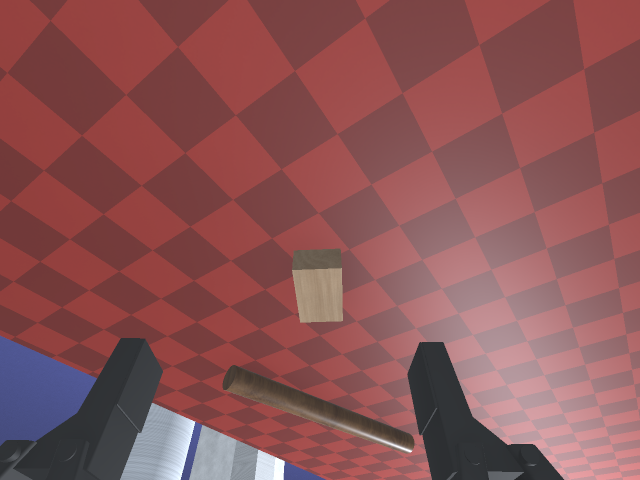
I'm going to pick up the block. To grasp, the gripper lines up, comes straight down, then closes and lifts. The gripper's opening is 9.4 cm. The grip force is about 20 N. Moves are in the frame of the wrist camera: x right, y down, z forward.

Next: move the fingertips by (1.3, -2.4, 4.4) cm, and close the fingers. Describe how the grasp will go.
It's held firmly, and lifts cleanly.
